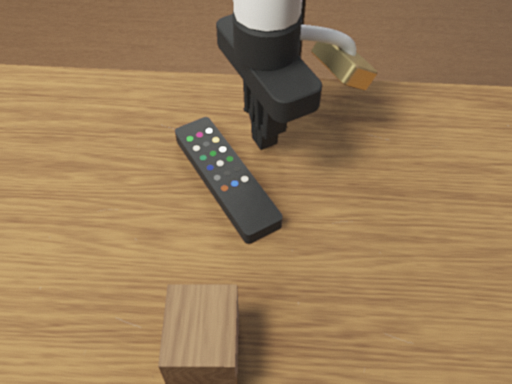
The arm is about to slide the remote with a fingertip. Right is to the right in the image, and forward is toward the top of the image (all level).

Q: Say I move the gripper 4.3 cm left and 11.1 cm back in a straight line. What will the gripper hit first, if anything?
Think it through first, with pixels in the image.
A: Path of the gripper's tip: (264, 140) to (223, 222)
Height above the table: 0.6 cm to 0.6 cm
After 3.7 cm, a finger hits the remote at (248, 170).
Answer: The remote
